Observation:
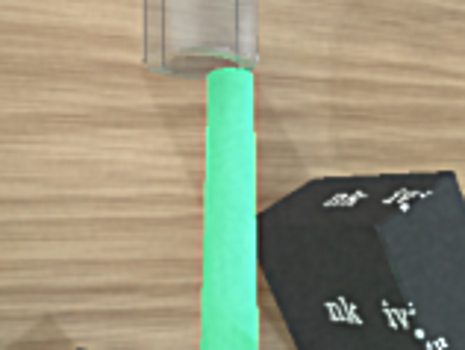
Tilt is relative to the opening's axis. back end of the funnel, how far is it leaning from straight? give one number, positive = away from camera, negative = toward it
-6°
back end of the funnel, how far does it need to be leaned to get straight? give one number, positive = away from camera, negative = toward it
+6°
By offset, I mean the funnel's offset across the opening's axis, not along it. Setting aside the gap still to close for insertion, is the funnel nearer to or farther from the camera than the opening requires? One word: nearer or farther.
farther
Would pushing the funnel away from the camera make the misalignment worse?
Yes
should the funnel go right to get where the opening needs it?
no
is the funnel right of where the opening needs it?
yes
